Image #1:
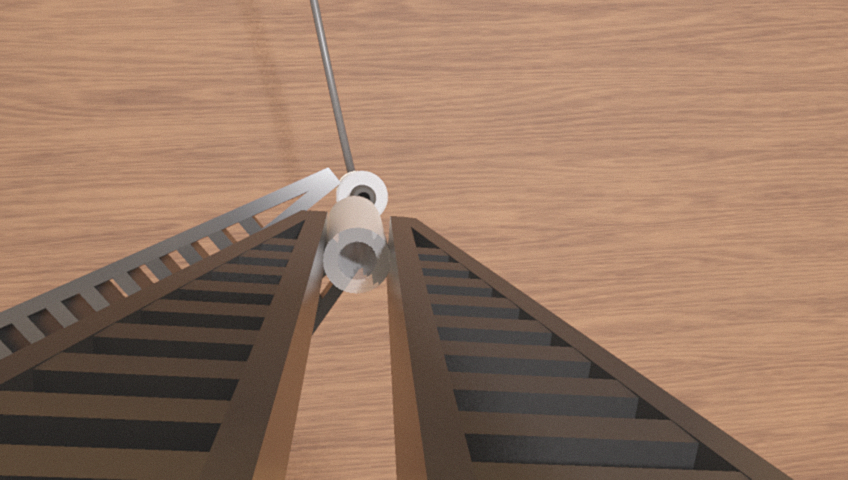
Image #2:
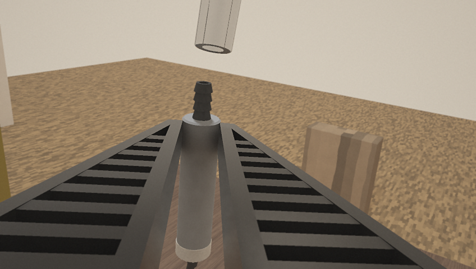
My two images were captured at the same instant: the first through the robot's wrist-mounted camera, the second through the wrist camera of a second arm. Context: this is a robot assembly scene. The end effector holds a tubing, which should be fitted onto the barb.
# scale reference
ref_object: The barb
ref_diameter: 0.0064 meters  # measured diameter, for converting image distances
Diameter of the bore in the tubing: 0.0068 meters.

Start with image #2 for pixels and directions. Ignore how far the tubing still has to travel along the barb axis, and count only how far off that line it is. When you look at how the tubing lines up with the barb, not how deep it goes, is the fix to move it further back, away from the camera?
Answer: Yes
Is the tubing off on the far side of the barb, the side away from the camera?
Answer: No
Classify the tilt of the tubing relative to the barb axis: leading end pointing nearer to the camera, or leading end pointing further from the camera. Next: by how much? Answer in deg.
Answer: 5° further
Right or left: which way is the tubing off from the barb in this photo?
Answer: It's off to the right.
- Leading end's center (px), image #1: (354, 222)
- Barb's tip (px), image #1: (363, 198)
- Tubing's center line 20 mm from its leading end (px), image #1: (355, 241)
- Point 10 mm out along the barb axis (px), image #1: (365, 199)
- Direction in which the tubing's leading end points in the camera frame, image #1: [-0.11, -0.21, 0.97]
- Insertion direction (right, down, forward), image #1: [-0.12, -0.09, 0.99]
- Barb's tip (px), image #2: (203, 82)
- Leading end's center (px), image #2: (213, 48)
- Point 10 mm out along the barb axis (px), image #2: (205, 52)
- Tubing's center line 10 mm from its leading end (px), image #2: (218, 15)
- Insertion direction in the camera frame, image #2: [-0.09, 0.94, 0.34]
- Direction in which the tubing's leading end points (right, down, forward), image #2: [-0.19, 0.90, 0.40]
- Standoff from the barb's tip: 12.0 mm
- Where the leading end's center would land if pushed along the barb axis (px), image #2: (210, 86)
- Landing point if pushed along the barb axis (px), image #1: (353, 218)
